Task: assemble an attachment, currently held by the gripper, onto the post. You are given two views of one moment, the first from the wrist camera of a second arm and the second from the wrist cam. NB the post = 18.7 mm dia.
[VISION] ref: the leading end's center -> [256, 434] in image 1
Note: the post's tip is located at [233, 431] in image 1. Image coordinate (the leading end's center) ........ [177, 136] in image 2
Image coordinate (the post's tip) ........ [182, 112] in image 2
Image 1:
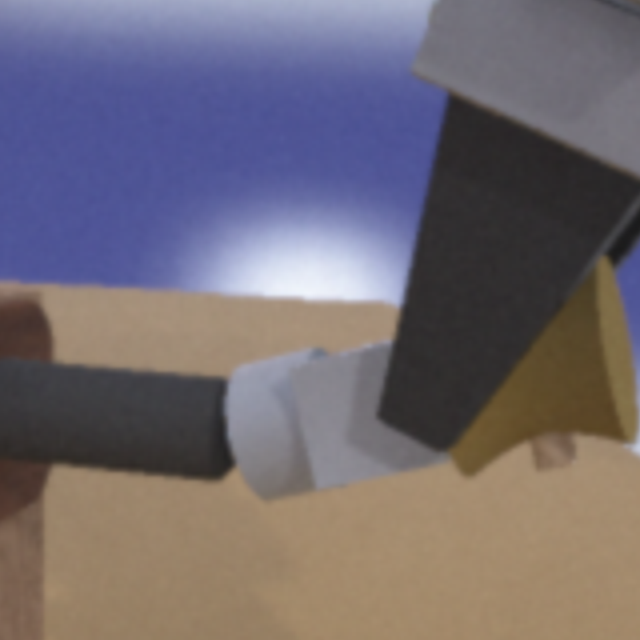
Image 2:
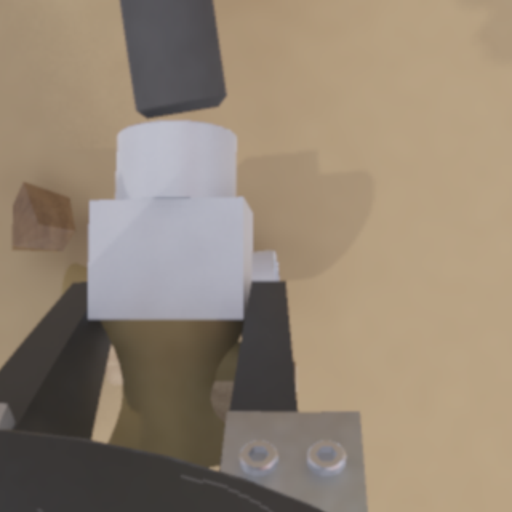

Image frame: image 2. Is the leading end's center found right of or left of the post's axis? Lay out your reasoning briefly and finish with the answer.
Leading end at [177, 136], post at [182, 112]
Gap along the axis ≈ 4.6 mm
Pushed straight on, it lands at [173, 114]
Its miss has a component of 9.3 px left
Scale that way ≈ 4.96 px/mm
Offset = 9.3 / 4.96 = 1.9 mm
Answer: Left
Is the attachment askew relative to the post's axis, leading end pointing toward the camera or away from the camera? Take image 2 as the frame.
Away
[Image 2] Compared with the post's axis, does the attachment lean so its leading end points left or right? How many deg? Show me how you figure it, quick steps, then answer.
Leading end at [177, 136]
50 mm back along its center line: [175, 386]
If it were straight, that would be at [218, 365]
The difference has a component of 43.6 px left
At about 4.77 px/mm, that's 43.6 / 4.77 = 9.1 mm
Its back end leans asin(9.1 / 50) = 10° that way, so its leading end points right
Answer: Right, 10 deg
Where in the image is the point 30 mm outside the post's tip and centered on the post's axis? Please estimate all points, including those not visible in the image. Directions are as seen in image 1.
[400, 447]
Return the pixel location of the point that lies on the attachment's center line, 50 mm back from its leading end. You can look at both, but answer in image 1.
[536, 370]
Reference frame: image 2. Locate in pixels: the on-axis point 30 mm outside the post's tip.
[206, 255]
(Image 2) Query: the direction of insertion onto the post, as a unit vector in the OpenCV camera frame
[-0.14, -0.95, -0.28]
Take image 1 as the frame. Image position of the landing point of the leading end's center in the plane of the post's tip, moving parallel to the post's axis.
[231, 432]
